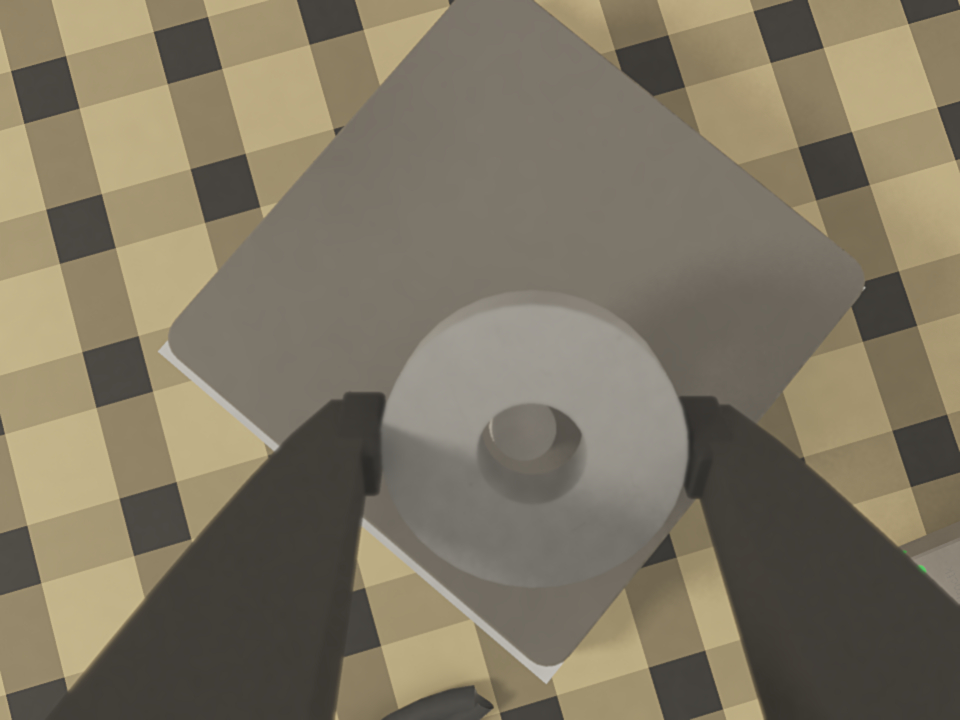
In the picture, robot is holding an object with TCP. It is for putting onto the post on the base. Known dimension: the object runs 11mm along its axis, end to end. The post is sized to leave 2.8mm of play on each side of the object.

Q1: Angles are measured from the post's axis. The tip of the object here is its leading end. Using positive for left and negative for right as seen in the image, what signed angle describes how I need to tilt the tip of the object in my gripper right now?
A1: 4°

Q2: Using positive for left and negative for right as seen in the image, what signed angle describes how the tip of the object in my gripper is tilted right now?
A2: -4°

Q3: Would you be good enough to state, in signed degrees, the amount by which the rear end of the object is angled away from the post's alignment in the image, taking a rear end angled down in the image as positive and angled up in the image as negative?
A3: +21°

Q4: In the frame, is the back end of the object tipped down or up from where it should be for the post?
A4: down

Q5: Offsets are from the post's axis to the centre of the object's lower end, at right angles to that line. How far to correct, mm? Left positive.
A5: 0.8 mm

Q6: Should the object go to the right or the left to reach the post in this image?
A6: The left
